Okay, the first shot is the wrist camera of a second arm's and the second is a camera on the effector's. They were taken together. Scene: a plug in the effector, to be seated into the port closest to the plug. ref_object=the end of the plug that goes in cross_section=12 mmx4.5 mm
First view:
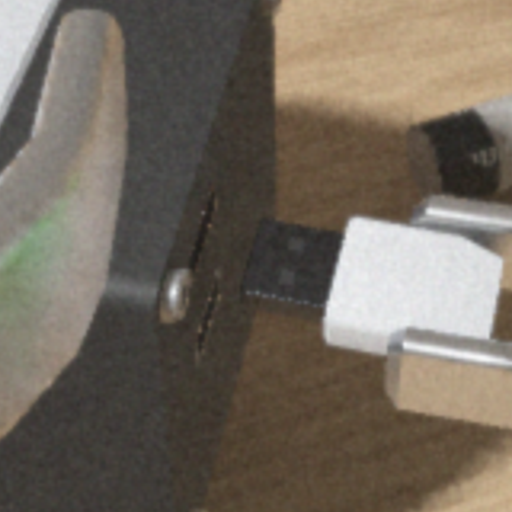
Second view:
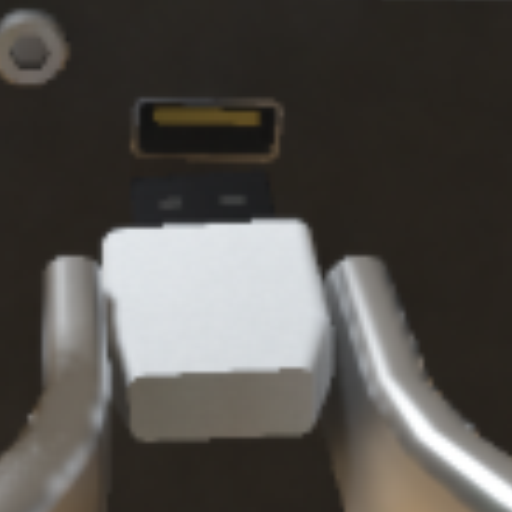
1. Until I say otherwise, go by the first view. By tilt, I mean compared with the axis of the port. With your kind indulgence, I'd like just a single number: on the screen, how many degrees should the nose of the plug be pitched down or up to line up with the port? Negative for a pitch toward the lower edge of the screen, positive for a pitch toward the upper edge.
-2°
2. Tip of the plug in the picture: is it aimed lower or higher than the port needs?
higher
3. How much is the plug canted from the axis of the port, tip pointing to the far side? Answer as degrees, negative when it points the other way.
1
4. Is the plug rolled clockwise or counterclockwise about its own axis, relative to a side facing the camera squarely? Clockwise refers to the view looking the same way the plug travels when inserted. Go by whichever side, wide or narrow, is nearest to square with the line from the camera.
Clockwise
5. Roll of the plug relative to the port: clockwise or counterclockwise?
Counterclockwise
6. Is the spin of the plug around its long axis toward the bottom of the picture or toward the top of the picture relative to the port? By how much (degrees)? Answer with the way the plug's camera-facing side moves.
6° down
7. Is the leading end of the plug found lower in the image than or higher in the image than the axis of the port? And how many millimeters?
2.8 mm lower
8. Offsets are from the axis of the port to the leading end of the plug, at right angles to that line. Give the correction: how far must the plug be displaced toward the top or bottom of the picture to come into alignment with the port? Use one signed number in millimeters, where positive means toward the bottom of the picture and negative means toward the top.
-2.8 mm
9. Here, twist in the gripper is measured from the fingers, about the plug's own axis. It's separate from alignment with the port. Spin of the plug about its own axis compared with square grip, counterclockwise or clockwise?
Counterclockwise
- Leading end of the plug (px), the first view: (250, 262)
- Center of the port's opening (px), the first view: (202, 232)
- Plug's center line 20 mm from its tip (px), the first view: (397, 290)
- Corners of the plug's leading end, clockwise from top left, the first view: (261, 216), (262, 234), (240, 308), (238, 291)
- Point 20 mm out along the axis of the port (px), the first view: (349, 256)
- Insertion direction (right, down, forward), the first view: [-0.98, -0.14, 0.15]
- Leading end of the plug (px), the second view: (199, 195)
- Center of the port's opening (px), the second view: (206, 129)
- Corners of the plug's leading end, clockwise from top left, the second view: (130, 176), (267, 168), (267, 214), (133, 221)
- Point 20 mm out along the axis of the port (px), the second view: (228, 232)
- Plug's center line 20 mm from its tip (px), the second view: (211, 311)
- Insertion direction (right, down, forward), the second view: [0.00, -0.50, 0.87]
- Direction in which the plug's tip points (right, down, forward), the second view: [0.04, -0.50, 0.87]
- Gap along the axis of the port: 6.8 mm
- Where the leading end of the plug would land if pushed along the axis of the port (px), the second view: (193, 162)
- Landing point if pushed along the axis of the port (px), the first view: (201, 254)
